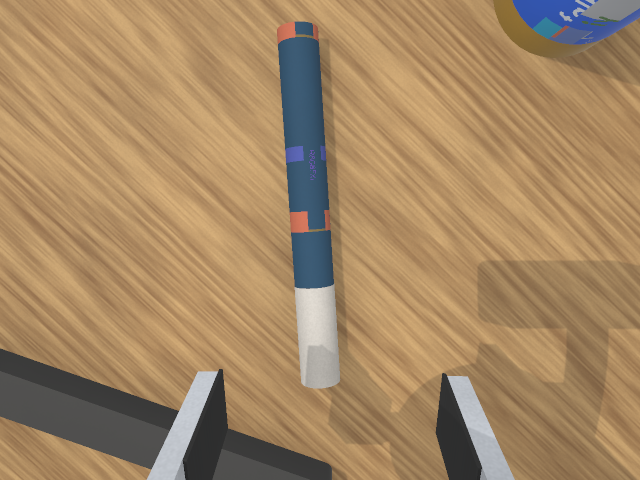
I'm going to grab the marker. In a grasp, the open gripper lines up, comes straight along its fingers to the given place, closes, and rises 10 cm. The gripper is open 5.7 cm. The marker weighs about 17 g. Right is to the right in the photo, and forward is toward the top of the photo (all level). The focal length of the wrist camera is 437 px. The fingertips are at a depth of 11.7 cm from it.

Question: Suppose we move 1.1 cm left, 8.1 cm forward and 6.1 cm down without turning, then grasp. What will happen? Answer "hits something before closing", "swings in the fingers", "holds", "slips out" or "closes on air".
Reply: holds

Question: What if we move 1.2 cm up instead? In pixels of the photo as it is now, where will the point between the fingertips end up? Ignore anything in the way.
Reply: (331, 423)

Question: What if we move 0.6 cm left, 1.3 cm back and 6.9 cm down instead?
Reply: (318, 358)

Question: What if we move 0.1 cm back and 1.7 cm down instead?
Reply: (331, 380)

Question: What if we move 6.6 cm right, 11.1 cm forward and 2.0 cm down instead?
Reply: (560, 0)

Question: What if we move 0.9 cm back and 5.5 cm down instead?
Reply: (331, 359)

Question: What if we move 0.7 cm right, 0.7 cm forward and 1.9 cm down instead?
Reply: (355, 352)

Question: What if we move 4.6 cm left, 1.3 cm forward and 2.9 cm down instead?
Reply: (194, 322)
